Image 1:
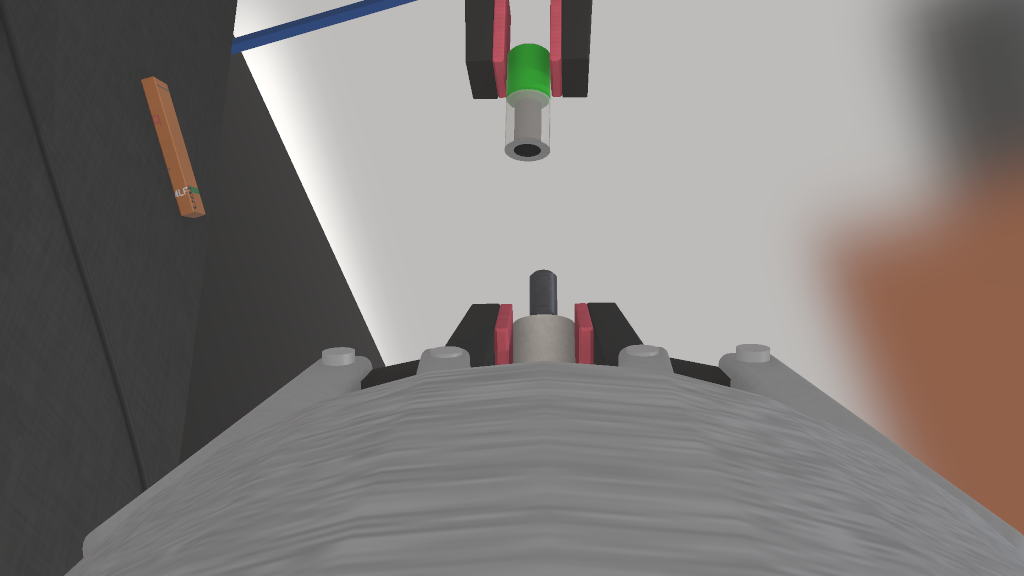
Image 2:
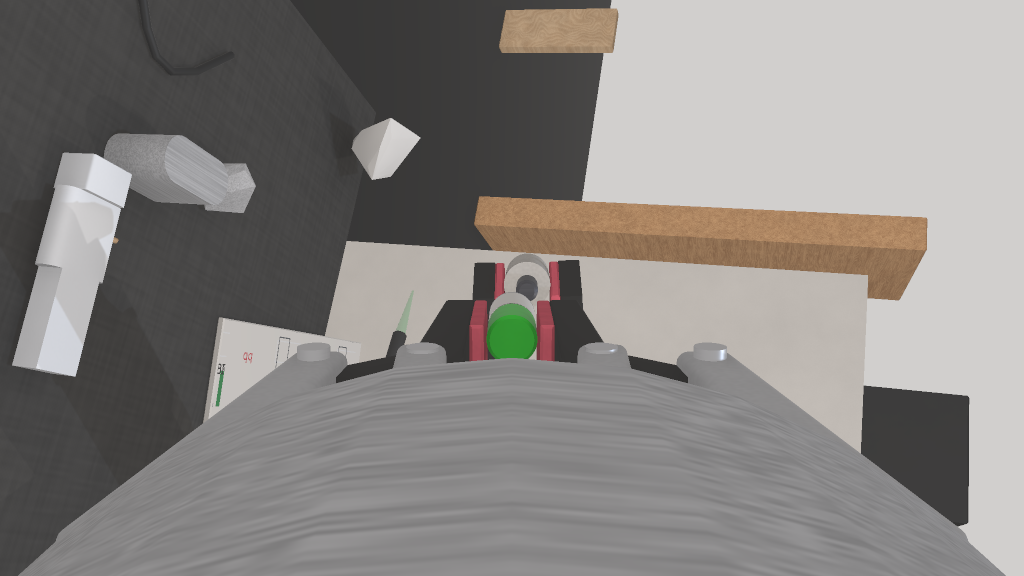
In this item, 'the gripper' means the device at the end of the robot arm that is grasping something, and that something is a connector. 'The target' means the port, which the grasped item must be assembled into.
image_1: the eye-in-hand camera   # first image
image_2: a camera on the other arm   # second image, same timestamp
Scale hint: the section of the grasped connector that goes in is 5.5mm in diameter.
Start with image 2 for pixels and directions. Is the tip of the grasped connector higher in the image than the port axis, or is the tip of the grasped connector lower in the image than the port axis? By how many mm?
lower, 0.2 mm
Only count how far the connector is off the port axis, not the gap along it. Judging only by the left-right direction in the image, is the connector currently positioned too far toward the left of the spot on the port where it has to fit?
No
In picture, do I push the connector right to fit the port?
No
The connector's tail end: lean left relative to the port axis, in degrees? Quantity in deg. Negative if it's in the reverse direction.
-1.3
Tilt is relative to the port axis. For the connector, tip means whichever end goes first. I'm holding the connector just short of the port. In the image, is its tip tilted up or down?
Up
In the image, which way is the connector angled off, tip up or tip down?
Tip up
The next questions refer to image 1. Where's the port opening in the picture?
(527, 150)
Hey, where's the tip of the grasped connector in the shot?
(543, 273)
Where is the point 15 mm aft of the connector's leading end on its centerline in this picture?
(543, 344)
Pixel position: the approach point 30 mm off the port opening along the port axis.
(524, 282)
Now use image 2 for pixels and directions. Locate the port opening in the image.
(512, 314)
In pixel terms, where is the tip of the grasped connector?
(526, 291)
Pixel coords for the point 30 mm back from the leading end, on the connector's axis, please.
(527, 275)
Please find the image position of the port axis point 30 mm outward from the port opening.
(512, 289)
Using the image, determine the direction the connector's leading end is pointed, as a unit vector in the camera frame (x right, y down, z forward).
[-0.02, 0.15, -0.99]
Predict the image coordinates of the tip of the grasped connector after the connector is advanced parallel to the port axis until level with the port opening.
(529, 315)
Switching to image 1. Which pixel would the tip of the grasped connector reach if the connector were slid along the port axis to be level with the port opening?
(544, 149)
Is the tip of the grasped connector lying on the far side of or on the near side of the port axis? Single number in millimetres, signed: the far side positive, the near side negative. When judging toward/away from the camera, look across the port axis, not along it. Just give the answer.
-0.4
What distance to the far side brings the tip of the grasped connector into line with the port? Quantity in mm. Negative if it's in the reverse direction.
0.4
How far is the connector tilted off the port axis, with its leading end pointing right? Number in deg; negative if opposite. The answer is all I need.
-1.2
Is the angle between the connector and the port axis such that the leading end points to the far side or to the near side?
far side
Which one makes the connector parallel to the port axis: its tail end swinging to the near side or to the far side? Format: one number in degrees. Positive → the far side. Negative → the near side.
1.9
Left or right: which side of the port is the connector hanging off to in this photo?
right
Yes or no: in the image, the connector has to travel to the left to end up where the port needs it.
Yes
